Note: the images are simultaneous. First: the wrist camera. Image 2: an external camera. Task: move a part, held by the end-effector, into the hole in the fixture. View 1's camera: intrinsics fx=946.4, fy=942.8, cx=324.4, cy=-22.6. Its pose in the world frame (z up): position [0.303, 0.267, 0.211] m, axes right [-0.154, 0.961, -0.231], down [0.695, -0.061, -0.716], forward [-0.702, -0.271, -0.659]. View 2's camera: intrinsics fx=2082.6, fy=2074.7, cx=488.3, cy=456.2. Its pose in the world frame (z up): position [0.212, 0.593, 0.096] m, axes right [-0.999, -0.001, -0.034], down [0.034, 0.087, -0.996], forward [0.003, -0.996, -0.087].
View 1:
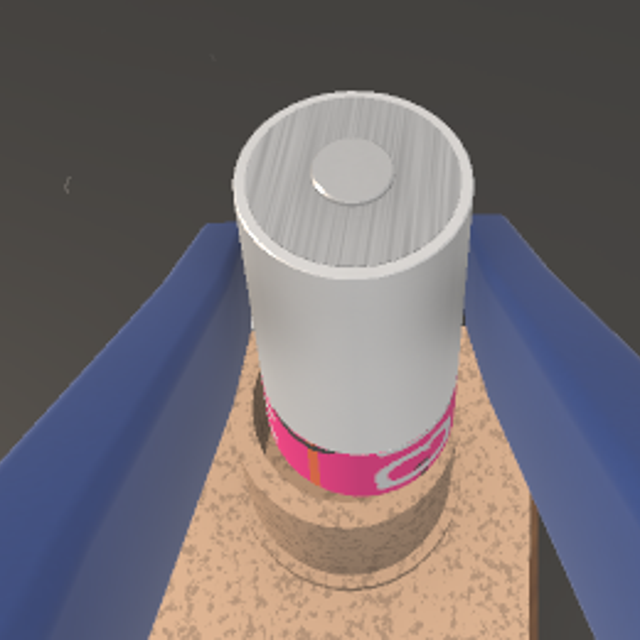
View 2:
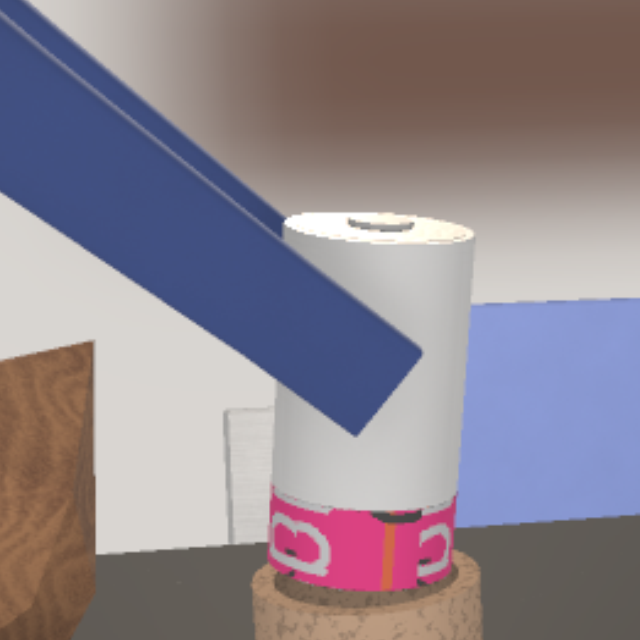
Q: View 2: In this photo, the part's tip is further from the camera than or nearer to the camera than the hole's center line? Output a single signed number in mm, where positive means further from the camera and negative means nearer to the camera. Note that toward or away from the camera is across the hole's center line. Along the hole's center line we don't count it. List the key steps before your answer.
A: View 2: tip at (359, 562), hole at (366, 575)
View 1: tip at (360, 400), hole at (344, 401)
Let g be the gap along the axis, d the offset away from view 2's camera, and s the offset to the right in view 2
s ≈ -1.0 mm
In view 2 it looks 2.4 mm out along the axis: 0.94 g + 0.33 d = 2.4
In view 1 it looks 2.8 mm across the axis (right is positive): -0.99 d + 0.14 s = 2.8
Solving: g = 3.6 mm, d = -3.0 mm
=> -3.0
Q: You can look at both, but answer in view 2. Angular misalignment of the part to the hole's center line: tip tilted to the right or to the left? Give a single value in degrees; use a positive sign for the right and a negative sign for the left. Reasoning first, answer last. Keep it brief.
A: Tip at (359, 562)
50 mm back along its center line: (376, 289)
If it were straight, that would be at (344, 289)
The difference has a component of 31.3 px to the right
At about 5.8 px/mm, that's 31.3 / 5.8 = 5.4 mm
Its tail end leans asin(5.4 / 50) = 6° that way, so its tip points to the left
=> -6
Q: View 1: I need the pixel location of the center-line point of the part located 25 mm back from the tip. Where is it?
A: (357, 321)
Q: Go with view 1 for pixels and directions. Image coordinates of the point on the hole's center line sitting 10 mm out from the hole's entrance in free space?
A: (343, 378)
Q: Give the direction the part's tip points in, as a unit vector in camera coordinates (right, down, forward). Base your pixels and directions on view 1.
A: [0.04, 0.79, 0.62]
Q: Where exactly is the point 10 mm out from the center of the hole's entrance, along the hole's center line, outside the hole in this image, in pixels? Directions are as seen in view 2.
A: (363, 523)
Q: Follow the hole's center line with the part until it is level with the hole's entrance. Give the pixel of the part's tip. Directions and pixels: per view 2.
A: (360, 581)
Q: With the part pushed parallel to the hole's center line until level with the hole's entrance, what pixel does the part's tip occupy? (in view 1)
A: (360, 408)
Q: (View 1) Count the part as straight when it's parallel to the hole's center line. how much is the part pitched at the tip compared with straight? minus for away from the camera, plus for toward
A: +6°
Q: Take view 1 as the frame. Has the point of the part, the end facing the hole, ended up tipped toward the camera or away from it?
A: Toward the camera
